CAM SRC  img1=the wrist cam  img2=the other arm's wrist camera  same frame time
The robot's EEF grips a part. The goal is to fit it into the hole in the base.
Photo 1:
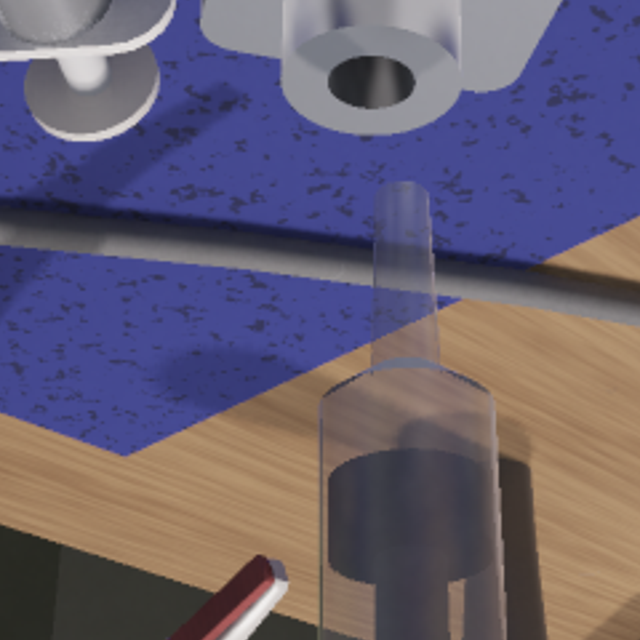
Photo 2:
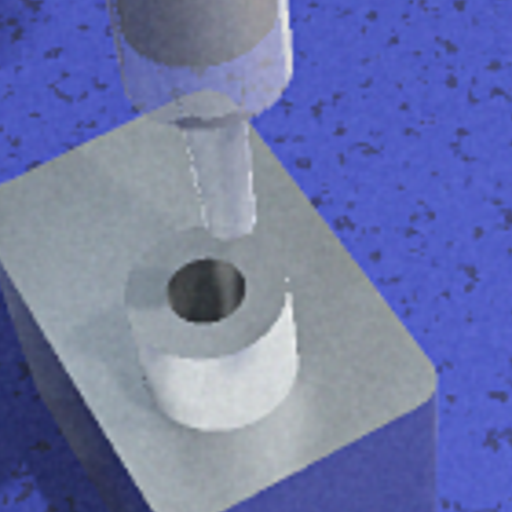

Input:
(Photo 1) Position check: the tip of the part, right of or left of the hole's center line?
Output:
right
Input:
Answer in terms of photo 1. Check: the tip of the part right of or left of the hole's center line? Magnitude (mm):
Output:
right, 2.5 mm
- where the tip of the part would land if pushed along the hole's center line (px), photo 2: (240, 286)
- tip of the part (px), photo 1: (401, 196)
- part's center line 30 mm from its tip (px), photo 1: (410, 542)
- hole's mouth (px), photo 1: (371, 82)
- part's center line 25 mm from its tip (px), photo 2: (199, 14)
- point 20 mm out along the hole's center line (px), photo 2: (178, 149)
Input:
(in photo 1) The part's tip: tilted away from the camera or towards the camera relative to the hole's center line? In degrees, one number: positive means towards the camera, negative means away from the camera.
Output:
-1
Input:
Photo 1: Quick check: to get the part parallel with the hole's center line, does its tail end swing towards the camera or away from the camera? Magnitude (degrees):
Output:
away, 1°
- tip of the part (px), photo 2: (230, 220)
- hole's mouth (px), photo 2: (206, 290)
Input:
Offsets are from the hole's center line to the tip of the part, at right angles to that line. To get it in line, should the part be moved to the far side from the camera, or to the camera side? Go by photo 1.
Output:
To the camera side, 2.0 mm.
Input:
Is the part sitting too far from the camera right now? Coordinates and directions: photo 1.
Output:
Yes
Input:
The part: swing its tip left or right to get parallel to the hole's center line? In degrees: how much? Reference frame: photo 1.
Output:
right, 1°
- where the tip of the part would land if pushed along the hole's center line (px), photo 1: (401, 97)
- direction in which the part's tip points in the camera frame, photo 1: [-0.02, -0.89, 0.46]
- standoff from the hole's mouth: 9.8 mm
